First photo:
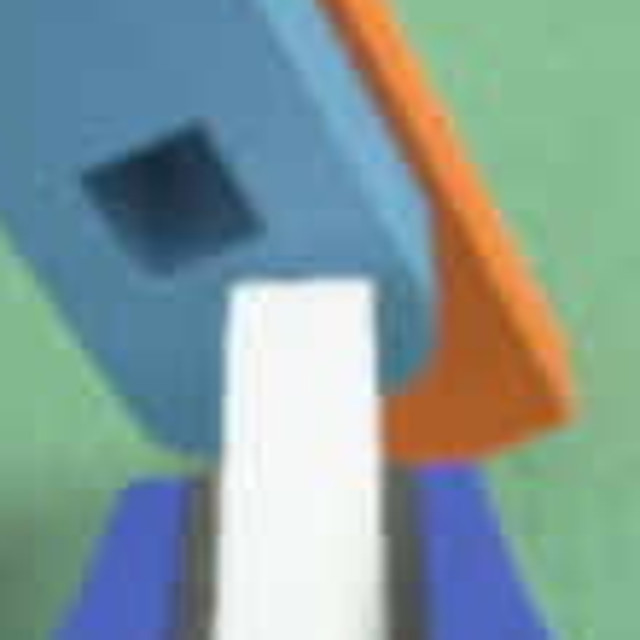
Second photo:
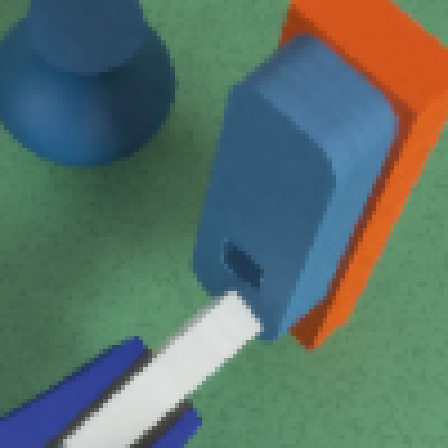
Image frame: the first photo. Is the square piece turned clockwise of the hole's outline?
Yes.
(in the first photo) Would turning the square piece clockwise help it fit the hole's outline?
No.
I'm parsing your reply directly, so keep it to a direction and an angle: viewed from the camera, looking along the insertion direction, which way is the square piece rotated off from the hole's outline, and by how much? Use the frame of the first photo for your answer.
clockwise 24°
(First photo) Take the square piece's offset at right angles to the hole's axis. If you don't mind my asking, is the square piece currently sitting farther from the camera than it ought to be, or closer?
farther
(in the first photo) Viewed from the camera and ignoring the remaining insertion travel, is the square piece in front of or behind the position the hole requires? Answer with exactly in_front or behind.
behind
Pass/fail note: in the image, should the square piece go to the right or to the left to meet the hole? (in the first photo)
To the left
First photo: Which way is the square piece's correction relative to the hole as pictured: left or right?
Left
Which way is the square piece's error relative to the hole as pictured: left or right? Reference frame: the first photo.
Right
